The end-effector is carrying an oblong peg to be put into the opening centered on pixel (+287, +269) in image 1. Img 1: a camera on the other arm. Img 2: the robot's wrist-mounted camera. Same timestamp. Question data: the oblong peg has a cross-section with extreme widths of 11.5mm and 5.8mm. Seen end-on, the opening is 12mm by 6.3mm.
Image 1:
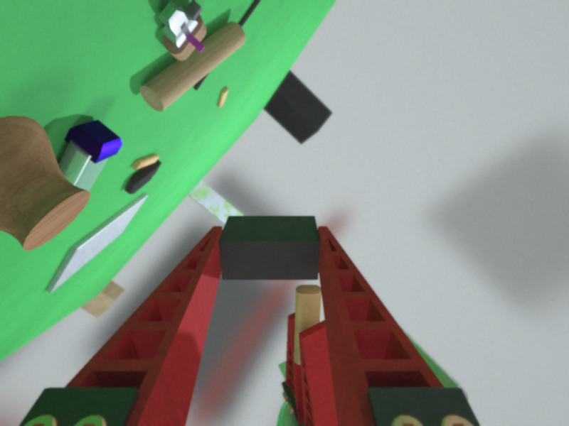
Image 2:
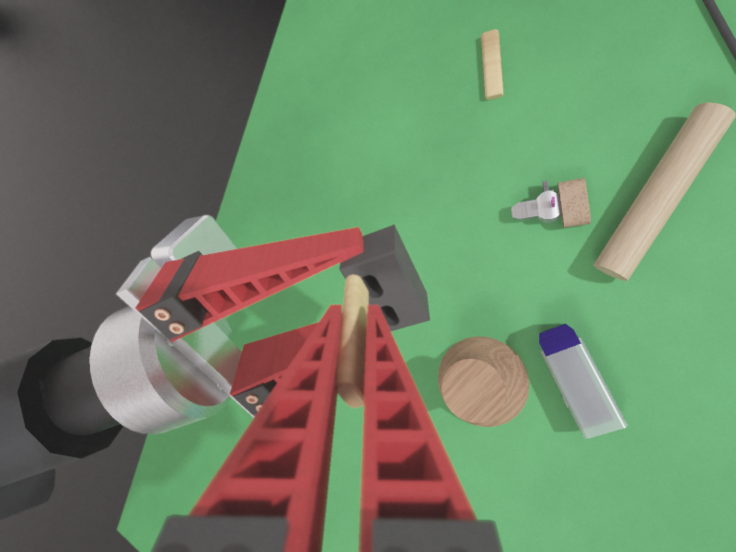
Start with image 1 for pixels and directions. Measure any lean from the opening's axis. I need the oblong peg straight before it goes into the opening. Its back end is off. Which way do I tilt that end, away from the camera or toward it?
Toward the camera.
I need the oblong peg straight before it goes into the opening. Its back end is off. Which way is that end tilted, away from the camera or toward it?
Away from the camera.
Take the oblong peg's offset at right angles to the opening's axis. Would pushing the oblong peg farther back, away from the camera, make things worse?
No
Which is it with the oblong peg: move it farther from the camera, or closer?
Move it farther from the camera, 1.0 mm.
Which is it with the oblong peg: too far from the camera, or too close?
Too close to the camera, 1.0 mm.
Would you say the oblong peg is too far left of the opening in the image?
No
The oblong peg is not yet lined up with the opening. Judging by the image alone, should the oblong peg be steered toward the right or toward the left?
Toward the left
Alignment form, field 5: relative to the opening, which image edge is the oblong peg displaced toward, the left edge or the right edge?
Right edge
